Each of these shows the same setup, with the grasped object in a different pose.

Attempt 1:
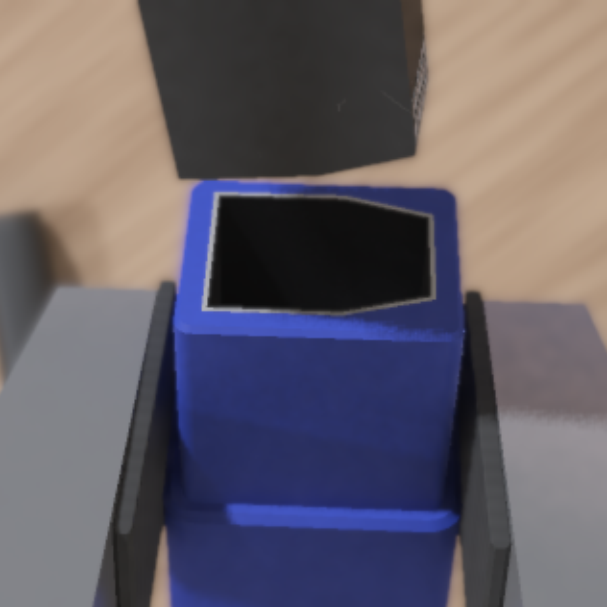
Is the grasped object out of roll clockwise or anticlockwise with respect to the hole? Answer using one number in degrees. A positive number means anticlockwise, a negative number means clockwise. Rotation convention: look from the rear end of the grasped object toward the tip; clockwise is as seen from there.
-7
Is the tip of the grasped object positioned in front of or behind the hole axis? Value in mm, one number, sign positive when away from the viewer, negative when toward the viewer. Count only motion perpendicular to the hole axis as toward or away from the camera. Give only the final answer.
-1
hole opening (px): (321, 253)
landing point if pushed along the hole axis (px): (304, 265)
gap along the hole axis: 12 mm

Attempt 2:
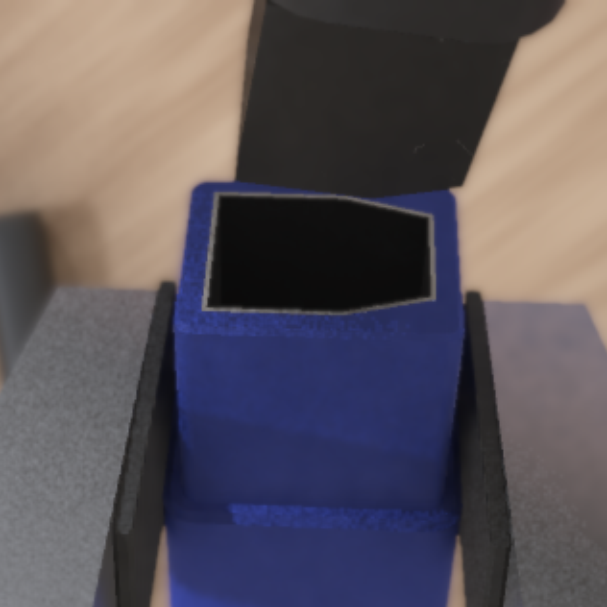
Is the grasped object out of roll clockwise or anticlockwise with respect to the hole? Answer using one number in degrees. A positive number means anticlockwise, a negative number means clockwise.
0
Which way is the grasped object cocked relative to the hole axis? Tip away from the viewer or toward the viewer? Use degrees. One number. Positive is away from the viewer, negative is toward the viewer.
15
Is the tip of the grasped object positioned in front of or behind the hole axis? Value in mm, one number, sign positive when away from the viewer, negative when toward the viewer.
1
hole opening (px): (321, 253)
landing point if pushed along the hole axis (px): (345, 248)
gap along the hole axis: 10 mm

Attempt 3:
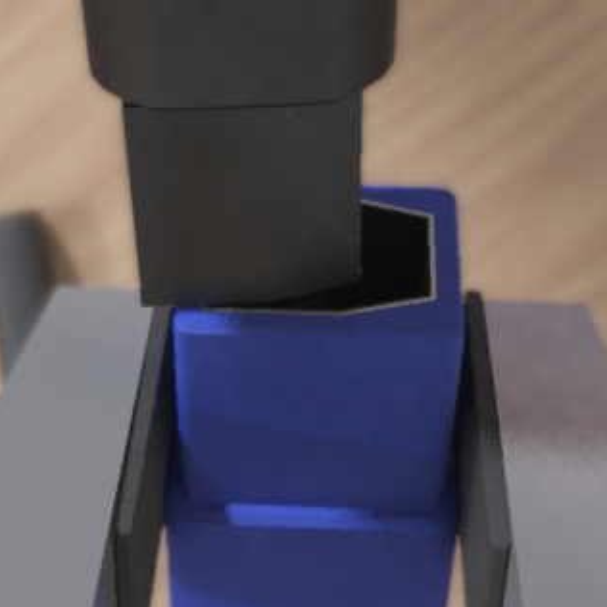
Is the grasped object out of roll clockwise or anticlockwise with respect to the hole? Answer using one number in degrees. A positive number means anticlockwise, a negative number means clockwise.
5
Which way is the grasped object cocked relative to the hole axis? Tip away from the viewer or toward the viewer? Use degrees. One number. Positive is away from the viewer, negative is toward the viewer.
0
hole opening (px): (321, 253)
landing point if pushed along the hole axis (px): (248, 252)
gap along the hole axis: 0 mm

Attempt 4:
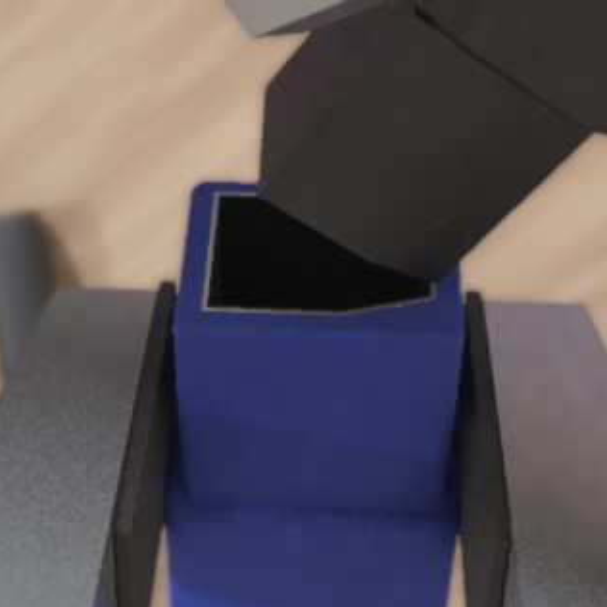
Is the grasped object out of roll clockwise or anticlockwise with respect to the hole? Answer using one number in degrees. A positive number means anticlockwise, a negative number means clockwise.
0
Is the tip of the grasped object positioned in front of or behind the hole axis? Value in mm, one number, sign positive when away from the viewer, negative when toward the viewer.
0
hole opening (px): (321, 253)
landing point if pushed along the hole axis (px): (345, 254)
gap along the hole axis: 5 mm

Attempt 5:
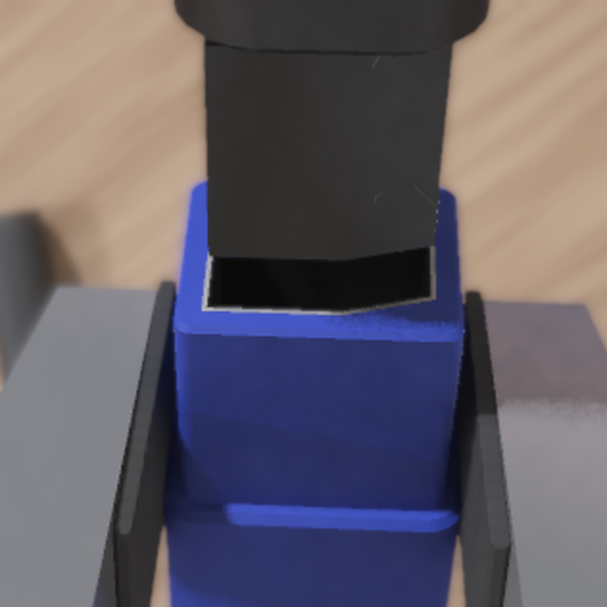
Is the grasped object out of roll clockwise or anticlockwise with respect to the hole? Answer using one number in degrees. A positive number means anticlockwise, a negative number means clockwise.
0
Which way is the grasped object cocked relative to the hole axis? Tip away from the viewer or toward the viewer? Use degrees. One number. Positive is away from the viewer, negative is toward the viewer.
0
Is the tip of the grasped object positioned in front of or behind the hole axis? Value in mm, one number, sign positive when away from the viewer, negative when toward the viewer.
0
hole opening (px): (321, 253)
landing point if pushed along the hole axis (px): (321, 253)
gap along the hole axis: 4 mm

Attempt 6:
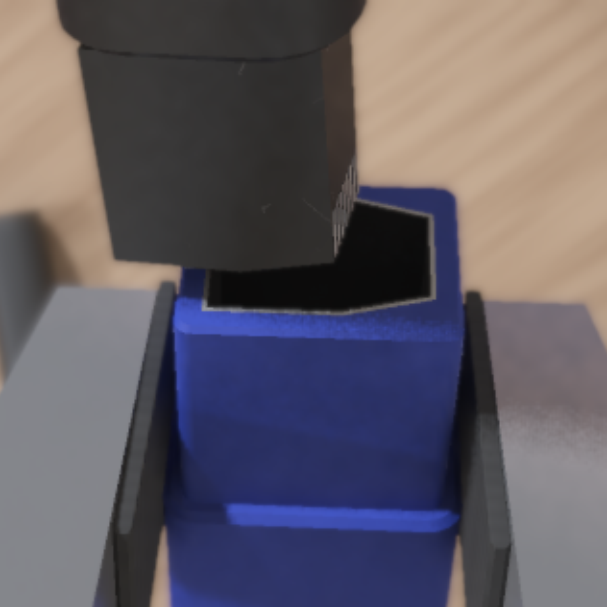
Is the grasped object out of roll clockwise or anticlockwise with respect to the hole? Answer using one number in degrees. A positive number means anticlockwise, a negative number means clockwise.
-11
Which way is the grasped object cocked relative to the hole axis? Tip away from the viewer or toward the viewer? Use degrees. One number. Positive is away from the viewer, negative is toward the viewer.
-3
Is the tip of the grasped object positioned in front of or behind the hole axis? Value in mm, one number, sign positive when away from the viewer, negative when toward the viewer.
0
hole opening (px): (321, 253)
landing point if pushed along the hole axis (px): (242, 251)
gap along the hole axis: 3 mm

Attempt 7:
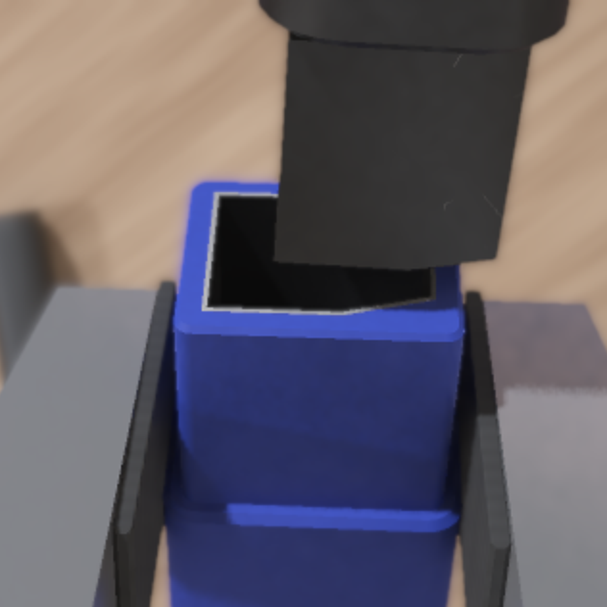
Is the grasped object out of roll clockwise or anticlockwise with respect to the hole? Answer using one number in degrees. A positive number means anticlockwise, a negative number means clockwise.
0
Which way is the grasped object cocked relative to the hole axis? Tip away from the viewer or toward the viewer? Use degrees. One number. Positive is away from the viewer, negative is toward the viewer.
-6
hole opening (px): (321, 253)
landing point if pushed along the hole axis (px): (382, 253)
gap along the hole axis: 3 mm
